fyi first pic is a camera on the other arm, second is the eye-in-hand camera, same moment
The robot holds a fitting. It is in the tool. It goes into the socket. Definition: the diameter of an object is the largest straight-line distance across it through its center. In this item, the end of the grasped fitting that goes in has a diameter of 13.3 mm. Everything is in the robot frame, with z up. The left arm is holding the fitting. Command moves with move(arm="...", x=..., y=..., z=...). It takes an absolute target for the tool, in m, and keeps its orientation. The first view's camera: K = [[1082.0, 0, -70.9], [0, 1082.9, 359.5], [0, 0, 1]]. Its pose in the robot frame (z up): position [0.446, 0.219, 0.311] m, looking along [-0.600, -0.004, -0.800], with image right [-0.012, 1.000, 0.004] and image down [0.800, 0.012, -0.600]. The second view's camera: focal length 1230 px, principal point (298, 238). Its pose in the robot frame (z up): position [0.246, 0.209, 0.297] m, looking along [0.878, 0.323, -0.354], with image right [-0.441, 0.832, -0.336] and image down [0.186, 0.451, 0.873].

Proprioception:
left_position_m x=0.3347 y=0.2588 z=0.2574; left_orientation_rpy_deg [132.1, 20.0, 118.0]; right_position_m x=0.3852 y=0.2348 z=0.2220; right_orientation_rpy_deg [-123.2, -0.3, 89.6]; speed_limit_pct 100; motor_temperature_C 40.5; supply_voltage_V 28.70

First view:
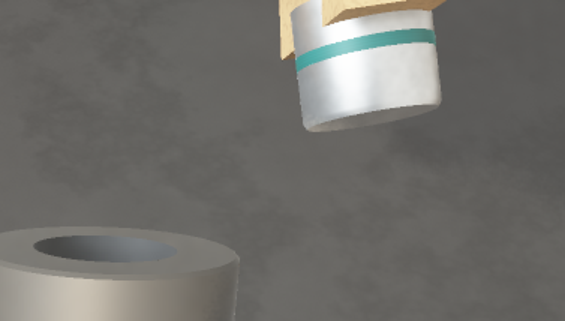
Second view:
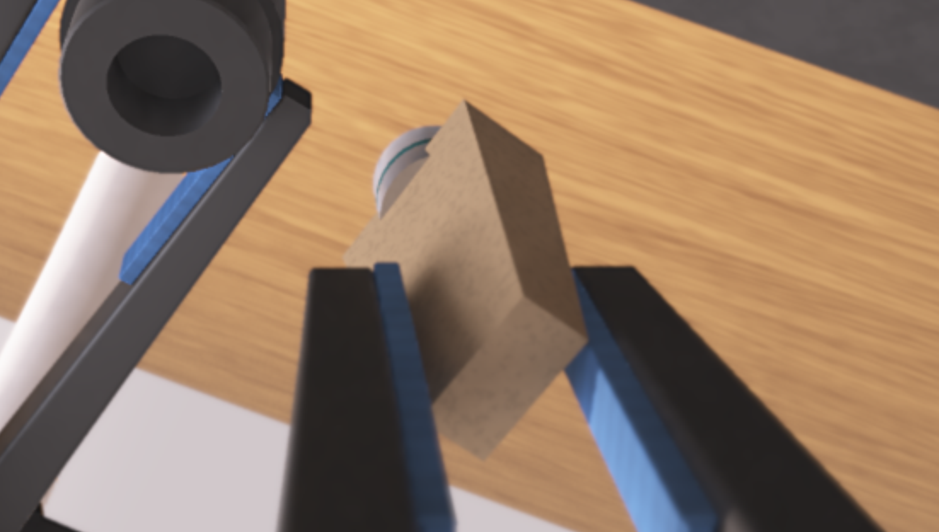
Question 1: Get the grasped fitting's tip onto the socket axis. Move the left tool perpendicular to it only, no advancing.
move(arm="left", x=0.3448, y=0.2301, z=0.2649)
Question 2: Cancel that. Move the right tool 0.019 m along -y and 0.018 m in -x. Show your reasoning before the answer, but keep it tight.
Now at x=0.3852 y=0.2348 z=0.2220
Move by x=-0.0180 y=-0.0190 z=0.0000
x: 0.3852 - 0.0180 = 0.3672
y: 0.2348 - 0.0190 = 0.2158
z: 0.2220 + 0.0000 = 0.2220
Final answer: move(arm="right", x=0.3672, y=0.2158, z=0.2220)
